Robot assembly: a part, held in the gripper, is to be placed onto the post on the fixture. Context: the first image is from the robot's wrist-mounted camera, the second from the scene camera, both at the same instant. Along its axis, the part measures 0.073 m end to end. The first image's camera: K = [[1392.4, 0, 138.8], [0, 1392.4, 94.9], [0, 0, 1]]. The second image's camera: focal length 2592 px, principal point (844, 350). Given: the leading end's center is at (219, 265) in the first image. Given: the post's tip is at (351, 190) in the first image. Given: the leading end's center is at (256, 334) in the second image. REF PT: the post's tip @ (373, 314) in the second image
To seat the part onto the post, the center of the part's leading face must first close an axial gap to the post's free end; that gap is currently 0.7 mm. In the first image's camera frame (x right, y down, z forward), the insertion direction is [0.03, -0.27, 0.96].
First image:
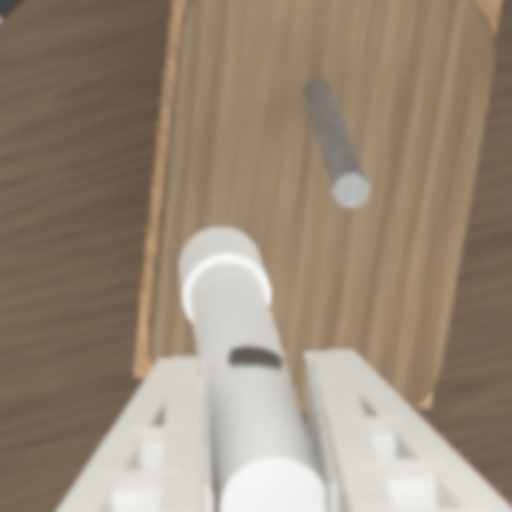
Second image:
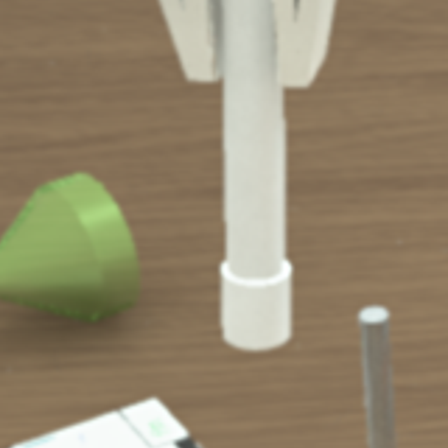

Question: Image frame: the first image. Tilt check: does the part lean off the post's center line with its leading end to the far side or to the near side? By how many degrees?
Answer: 4° to the far side
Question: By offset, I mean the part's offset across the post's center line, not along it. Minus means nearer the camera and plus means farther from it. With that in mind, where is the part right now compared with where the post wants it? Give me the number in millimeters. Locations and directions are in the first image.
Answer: +7 mm
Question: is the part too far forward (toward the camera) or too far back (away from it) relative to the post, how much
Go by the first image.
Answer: too far back, 7 mm
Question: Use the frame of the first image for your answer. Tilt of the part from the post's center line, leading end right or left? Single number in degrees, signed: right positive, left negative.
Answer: -3
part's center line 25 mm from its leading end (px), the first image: (233, 326)
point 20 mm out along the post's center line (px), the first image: (369, 243)
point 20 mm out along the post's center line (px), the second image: (367, 221)
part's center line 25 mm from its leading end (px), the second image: (255, 211)
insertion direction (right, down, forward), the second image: [-0.04, 0.83, 0.55]
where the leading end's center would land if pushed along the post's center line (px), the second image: (257, 337)
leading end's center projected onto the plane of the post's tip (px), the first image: (219, 263)
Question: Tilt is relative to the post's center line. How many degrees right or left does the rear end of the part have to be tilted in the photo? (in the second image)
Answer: 4° left.
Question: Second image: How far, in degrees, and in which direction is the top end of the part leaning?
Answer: 4° to the right
